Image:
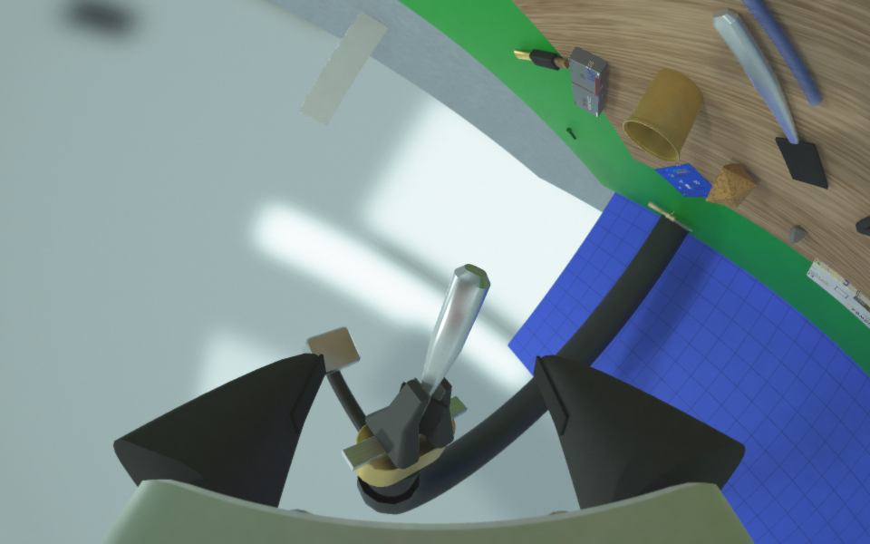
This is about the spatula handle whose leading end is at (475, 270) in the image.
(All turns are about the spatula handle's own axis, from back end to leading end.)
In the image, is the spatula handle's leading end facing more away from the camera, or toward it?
toward

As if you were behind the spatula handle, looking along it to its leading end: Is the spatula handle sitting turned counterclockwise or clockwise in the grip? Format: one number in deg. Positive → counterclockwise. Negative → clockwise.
-27

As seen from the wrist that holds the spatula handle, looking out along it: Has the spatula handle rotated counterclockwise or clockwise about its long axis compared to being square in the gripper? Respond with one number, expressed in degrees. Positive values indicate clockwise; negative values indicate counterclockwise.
27

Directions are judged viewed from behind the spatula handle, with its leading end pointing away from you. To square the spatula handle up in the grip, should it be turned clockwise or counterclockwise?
counterclockwise
